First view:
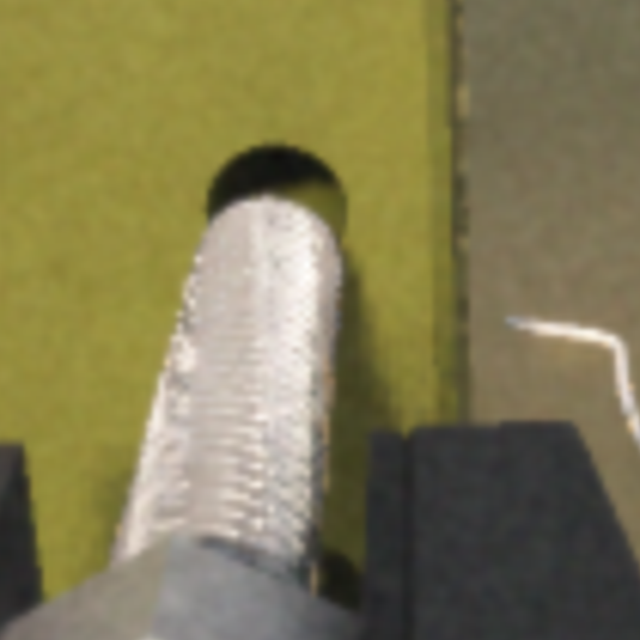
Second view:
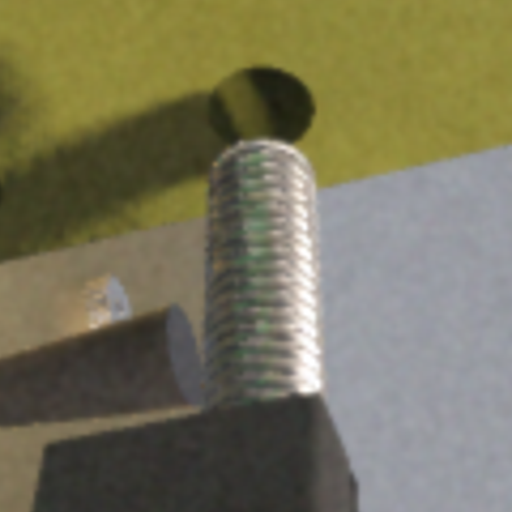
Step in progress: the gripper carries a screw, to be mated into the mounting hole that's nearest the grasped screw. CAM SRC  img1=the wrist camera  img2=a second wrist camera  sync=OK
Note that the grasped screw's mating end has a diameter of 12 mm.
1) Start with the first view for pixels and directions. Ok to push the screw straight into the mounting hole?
Yes. It's lined up and straight, so push it straight in.
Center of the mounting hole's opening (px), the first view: (276, 211)
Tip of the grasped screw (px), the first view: (269, 262)
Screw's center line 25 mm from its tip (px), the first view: (244, 402)
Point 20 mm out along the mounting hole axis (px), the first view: (261, 304)
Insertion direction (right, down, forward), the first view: [-0.03, -0.41, 0.91]
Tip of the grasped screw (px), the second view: (261, 179)
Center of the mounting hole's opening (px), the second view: (261, 110)
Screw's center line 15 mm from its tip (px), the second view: (262, 277)
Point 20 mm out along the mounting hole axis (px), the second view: (262, 232)
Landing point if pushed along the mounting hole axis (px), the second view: (260, 111)
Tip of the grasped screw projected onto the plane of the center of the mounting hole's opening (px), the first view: (277, 211)

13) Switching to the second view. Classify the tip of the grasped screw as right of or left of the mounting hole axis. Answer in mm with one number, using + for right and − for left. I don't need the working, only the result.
0.0
